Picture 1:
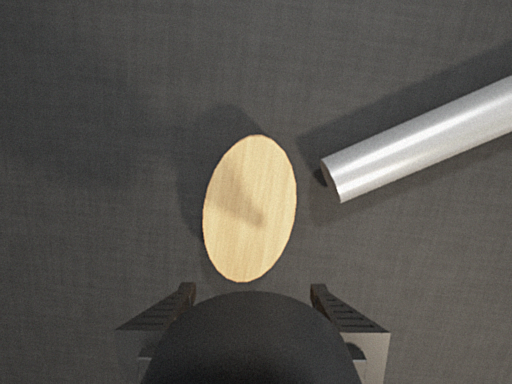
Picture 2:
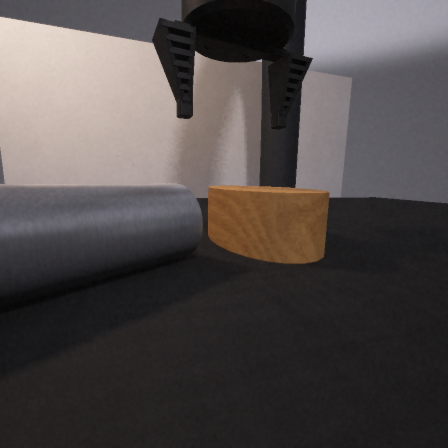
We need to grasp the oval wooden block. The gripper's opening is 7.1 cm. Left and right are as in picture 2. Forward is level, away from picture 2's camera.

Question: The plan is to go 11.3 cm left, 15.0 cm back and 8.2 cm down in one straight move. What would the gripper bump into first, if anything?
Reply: The steel rod
